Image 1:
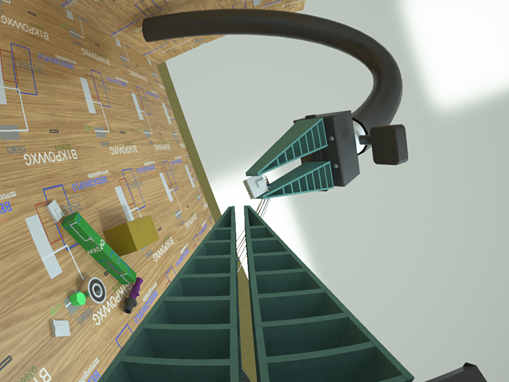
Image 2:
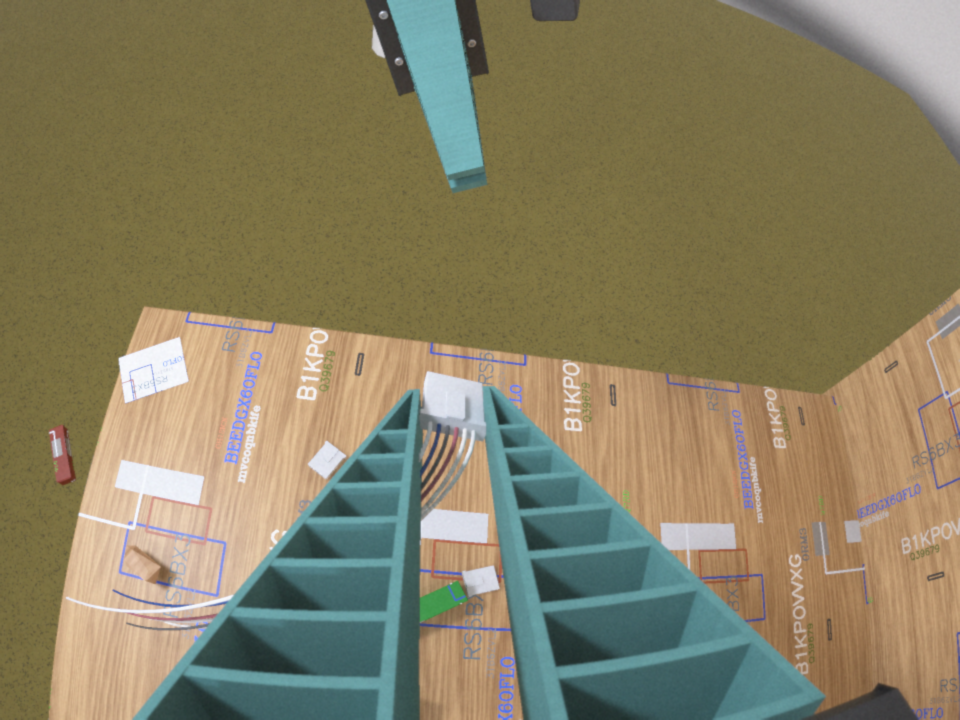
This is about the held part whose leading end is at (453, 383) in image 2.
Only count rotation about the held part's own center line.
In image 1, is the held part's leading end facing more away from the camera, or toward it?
Toward

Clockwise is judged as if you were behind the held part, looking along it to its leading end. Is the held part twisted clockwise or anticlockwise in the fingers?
Clockwise
